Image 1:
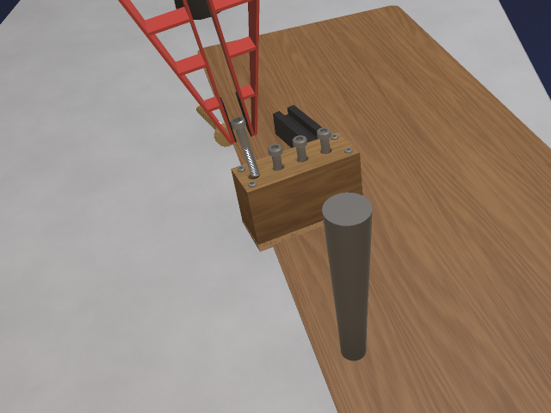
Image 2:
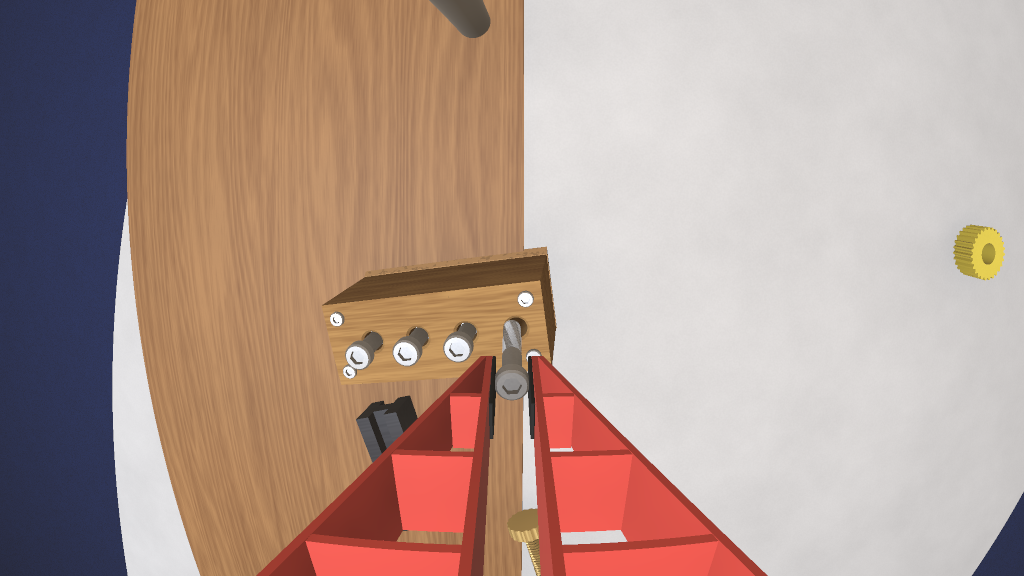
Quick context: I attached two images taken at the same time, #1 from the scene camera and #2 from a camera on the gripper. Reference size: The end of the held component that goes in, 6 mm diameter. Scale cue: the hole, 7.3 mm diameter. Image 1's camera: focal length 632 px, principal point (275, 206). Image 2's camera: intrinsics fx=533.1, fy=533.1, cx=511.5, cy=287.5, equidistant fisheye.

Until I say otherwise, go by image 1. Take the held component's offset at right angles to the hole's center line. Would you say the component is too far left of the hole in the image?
No
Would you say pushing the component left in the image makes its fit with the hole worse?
No
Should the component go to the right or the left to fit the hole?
It should go to the left.
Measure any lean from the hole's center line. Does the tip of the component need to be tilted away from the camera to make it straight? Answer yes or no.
yes
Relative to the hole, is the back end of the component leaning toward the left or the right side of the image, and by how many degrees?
Toward the left side, 7 degrees
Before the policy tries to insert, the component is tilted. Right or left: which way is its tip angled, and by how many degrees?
Right, 7 degrees
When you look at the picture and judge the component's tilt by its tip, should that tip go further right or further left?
The tip should go further left.
